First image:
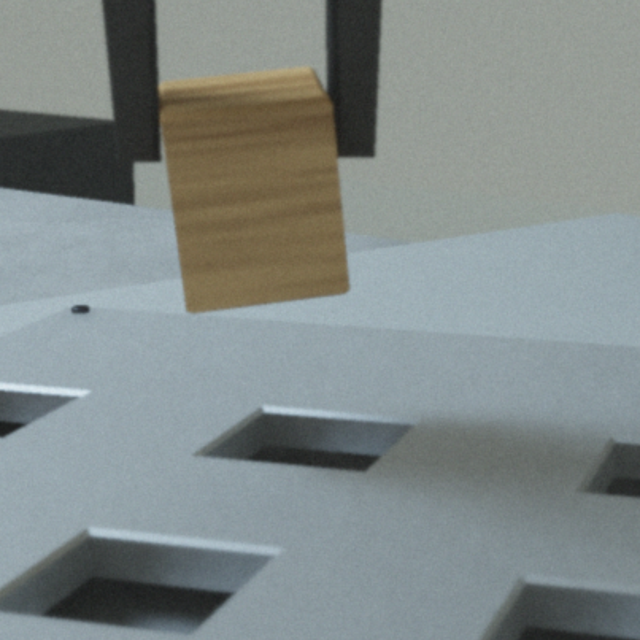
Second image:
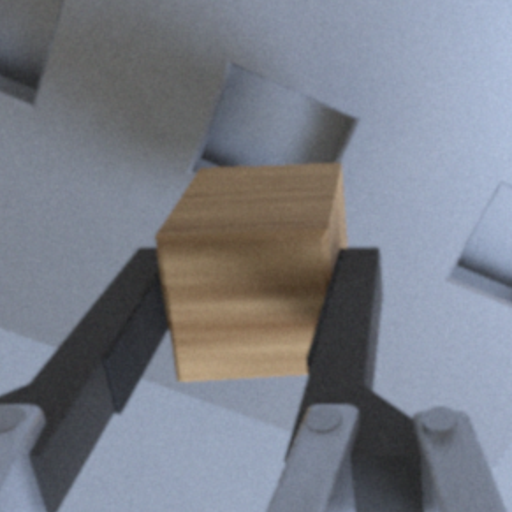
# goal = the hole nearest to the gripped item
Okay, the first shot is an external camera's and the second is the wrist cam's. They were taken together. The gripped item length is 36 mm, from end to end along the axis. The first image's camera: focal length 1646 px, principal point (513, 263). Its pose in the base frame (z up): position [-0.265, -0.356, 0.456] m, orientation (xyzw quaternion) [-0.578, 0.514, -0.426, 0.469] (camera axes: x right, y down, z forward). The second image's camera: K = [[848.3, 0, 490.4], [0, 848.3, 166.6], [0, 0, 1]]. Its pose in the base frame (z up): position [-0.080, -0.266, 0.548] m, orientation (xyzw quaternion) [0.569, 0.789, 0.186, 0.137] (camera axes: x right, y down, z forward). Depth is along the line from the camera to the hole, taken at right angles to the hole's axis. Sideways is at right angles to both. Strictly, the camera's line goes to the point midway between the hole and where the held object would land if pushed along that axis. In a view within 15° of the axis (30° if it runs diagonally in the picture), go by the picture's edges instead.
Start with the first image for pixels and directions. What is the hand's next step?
Swing the gripped item's rear end 5° to the right and 7° further from the camera, pivoting on its leading end. Twist it 26° clockwise, as seen from its rear end. Move the gripped item 8.0 mm to the right and 4.6 mm nearer to the camera. Then guide it straight in.
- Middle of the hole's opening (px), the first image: (310, 436)
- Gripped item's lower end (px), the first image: (263, 279)
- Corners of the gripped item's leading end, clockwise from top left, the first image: (187, 266), (327, 249), (344, 294), (192, 314)
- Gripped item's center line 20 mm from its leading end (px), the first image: (251, 174)
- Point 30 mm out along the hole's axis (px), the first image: (308, 276)
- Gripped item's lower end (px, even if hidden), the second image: (278, 227)
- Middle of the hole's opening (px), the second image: (271, 147)
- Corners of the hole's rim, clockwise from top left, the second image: (230, 65), (355, 120), (308, 221), (190, 172)
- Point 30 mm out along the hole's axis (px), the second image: (237, 208)
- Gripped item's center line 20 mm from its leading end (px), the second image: (263, 269)
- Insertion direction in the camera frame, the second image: [0.00, -0.45, 0.89]
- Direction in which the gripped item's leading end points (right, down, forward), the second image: [-0.09, -0.34, 0.94]
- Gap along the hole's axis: 28.6 mm
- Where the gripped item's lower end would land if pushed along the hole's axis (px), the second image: (305, 166)
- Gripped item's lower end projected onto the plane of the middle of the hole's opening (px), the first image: (266, 430)
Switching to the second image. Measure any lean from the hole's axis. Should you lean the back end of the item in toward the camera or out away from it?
away
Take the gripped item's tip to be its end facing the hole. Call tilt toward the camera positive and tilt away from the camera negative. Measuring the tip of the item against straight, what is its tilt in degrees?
-9°
